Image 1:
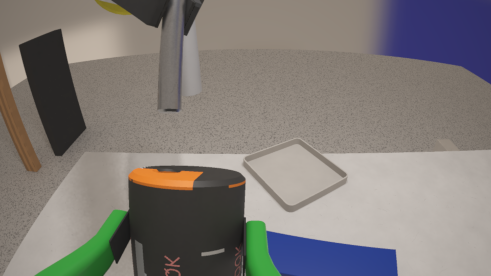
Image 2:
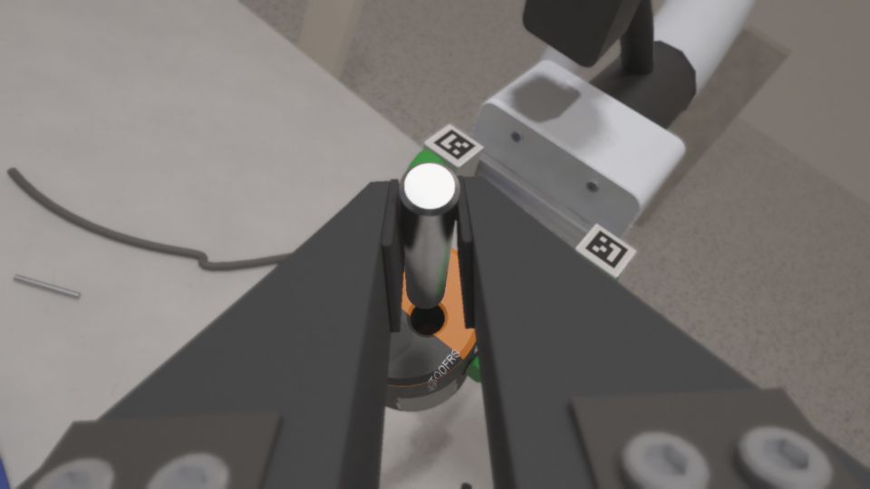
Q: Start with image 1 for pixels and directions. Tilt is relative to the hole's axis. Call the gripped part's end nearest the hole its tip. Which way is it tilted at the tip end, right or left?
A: right
